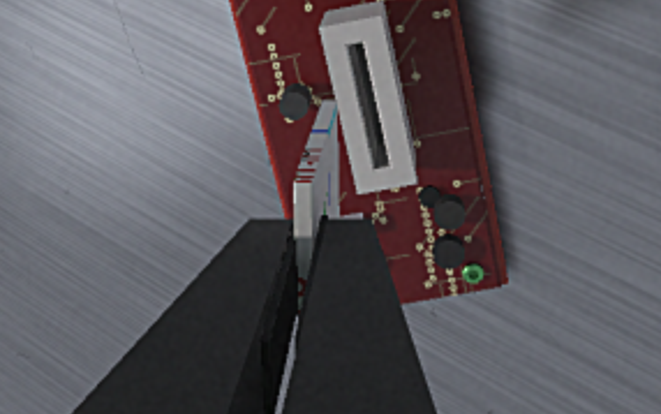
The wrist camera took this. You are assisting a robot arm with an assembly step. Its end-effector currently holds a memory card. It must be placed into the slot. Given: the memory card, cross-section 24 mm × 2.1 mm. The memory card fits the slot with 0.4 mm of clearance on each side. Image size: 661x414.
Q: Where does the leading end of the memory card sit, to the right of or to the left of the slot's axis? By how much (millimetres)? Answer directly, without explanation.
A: 4 mm left
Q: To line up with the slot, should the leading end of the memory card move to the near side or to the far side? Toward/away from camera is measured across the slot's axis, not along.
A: near side
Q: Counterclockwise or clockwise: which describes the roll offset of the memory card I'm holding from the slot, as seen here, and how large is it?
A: Clockwise, 11°.
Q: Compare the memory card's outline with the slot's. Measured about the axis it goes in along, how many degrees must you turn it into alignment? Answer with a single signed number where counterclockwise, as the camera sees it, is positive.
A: +11 degrees
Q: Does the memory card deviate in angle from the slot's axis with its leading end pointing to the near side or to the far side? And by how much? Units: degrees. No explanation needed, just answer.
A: 2° to the far side
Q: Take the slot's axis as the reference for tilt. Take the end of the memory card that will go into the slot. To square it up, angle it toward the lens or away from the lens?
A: Toward the lens
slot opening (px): (369,107)
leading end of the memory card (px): (331,176)
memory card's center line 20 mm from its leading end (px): (317,234)
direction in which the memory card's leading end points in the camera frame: [0.01, -0.22, 0.98]
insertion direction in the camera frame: [0.00, -0.26, 0.97]
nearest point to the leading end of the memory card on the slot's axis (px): (360,175)
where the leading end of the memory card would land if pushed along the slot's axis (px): (345,108)
